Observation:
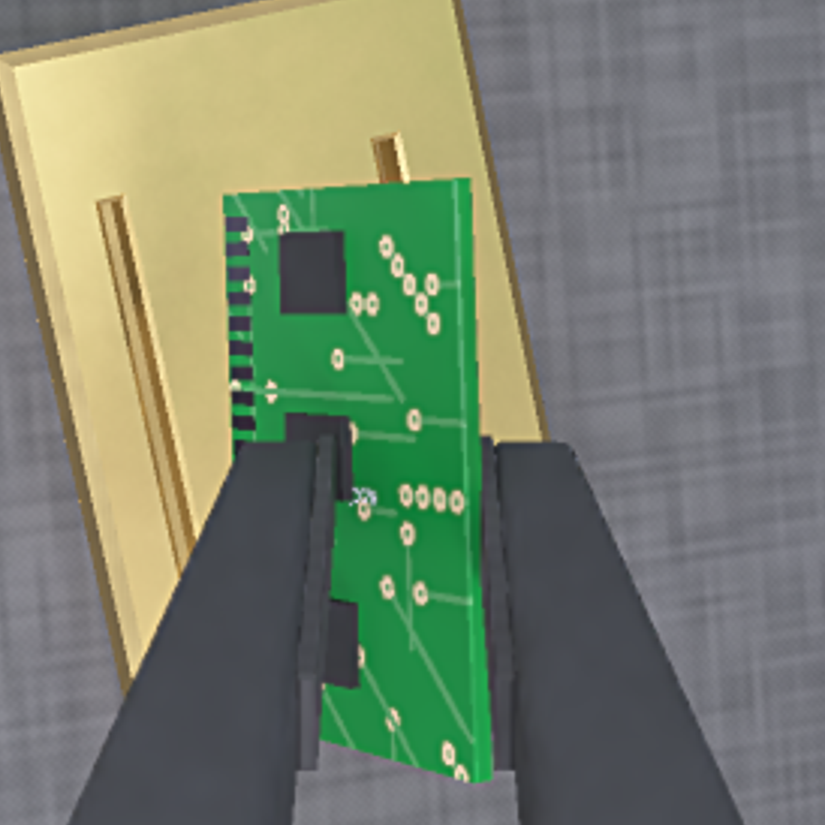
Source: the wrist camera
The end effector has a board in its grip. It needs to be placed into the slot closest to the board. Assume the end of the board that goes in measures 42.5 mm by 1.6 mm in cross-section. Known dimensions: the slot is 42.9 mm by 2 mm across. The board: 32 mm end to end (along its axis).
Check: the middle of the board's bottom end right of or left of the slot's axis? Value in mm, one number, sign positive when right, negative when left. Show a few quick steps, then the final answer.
Leading end at (239, 454), slot at (160, 424)
Gap along the axis ≈ 31.5 mm
Pushed straight in, it lands at (158, 412)
Its miss has a component of 2.2 px left
Scale that way ≈ 10.44 px/mm
Offset = 2.2 / 10.44 = 0.2 mm
Answer: -0.2
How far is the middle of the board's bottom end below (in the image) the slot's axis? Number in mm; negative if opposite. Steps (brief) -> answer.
Leading end at (239, 454), slot at (160, 424)
Gap along the axis ≈ 31.5 mm
Pushed straight in, it lands at (158, 412)
Its miss has a component of 12.0 px up in the image
Scale that way ≈ 10.57 px/mm
Offset = 12.0 / 10.57 = 1.1 mm
Answer: -1.1
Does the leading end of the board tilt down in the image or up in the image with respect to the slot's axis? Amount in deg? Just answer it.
down, 3°
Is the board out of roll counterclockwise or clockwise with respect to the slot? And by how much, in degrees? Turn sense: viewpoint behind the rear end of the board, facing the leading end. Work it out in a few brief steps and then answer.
Across its leading end, its midline runs from (230, 197) to (248, 712)
Matched to the slot, that would run from (185, 203) to (291, 700)
So it's rolled about 12° clockwise
Answer: clockwise, 12°
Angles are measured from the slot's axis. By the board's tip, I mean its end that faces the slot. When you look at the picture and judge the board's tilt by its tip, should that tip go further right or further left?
The tip should go further right.
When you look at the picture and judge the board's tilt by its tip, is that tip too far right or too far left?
The tip is too far left.
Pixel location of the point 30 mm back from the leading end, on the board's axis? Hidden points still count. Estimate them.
(457, 478)
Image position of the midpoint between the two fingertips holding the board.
(405, 473)
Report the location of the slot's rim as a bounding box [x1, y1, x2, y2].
[101, 200, 218, 644]
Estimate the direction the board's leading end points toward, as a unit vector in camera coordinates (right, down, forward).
[-0.57, 0.02, 0.82]
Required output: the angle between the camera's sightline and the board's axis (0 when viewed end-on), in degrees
31°
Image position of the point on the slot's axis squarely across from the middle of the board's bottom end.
(241, 468)
